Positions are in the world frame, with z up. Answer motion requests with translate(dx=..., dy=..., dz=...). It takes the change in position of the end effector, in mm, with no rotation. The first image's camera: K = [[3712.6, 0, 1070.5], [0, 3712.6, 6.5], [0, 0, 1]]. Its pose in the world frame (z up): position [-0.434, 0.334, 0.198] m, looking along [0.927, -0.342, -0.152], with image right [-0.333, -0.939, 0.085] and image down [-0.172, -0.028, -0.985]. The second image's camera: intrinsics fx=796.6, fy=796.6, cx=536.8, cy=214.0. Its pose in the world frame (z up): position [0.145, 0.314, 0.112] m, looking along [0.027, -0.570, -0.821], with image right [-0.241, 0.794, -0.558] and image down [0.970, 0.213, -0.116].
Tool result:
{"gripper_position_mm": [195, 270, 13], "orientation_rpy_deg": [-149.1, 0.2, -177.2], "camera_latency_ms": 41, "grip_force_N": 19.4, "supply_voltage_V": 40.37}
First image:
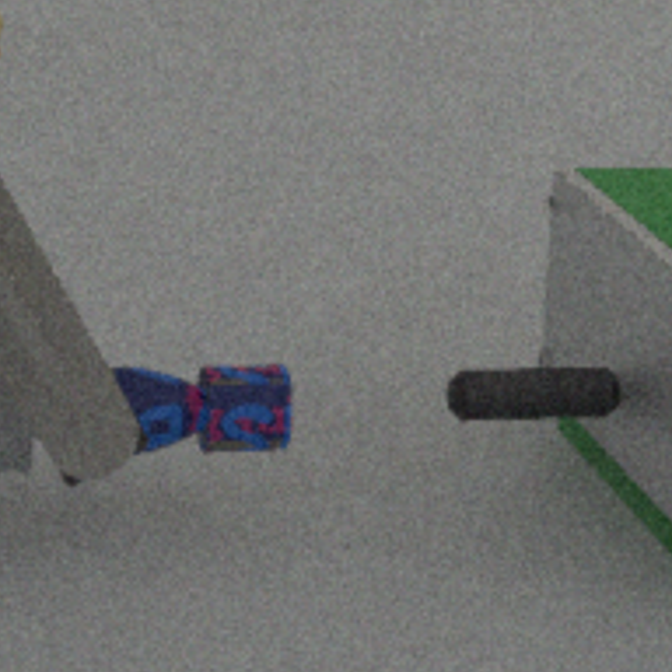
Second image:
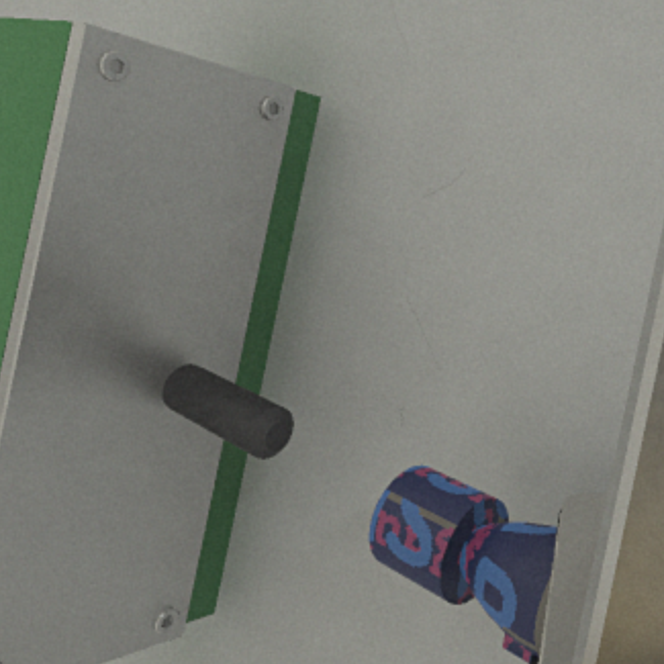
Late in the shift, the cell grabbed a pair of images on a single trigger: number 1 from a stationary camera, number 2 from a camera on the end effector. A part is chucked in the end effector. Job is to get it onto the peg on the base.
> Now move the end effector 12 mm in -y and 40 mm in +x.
translate(dx=40, dy=-12, dz=0)
